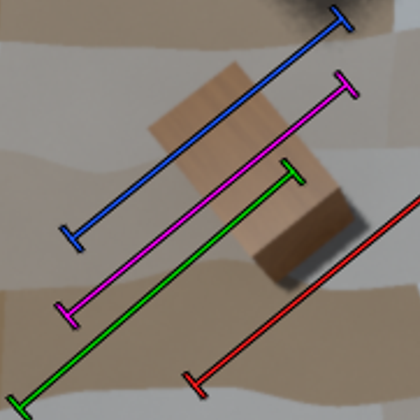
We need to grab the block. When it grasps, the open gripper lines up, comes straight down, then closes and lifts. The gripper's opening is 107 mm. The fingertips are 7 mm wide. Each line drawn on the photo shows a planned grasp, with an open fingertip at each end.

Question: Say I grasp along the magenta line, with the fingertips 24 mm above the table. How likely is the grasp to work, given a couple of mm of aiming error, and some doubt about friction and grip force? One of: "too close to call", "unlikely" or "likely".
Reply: likely
